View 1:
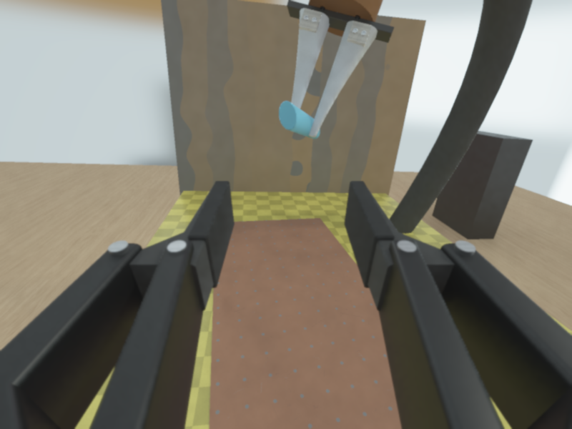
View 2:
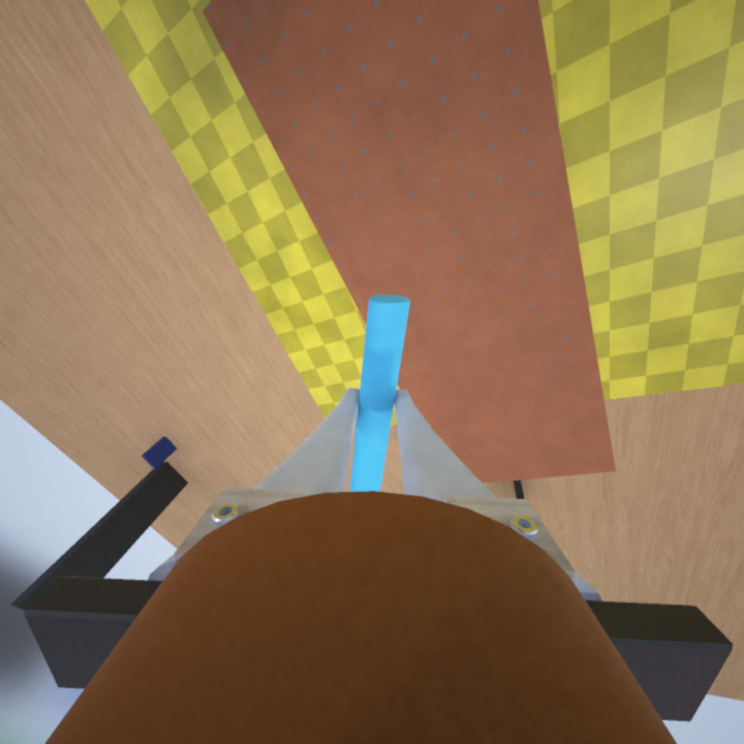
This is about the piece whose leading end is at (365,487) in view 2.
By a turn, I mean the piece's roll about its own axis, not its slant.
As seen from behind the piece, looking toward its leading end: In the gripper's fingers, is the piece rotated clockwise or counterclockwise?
Clockwise
